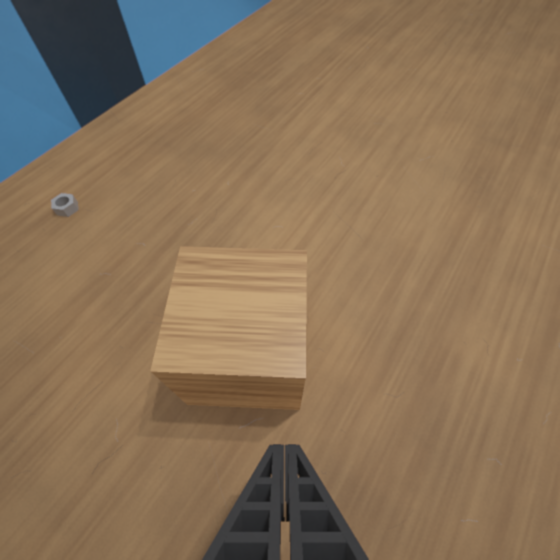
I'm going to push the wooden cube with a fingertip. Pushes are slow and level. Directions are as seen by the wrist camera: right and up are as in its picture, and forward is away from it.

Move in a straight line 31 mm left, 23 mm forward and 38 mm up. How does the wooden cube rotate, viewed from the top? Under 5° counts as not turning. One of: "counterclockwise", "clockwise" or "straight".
clockwise
